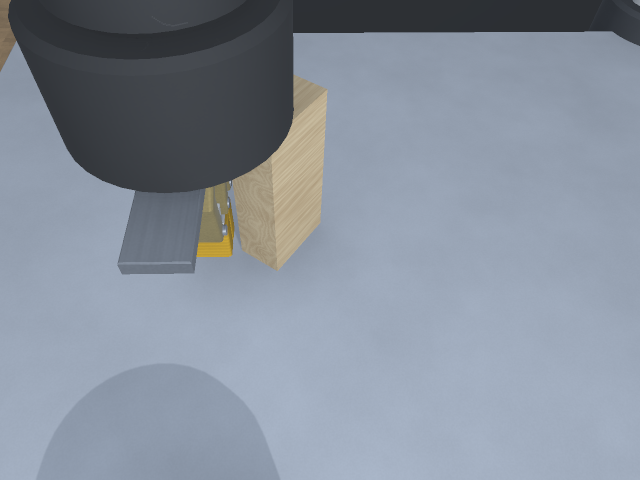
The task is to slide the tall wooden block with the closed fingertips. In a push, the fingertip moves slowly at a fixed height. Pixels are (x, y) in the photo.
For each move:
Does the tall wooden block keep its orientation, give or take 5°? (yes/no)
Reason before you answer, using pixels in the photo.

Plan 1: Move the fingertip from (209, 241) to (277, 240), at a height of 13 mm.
Center of mass: (279, 178)
Looking along the push, its line passes 13 mm right of the center of mass.
Pushing on the right turns it counterclockwise.
Answer: no
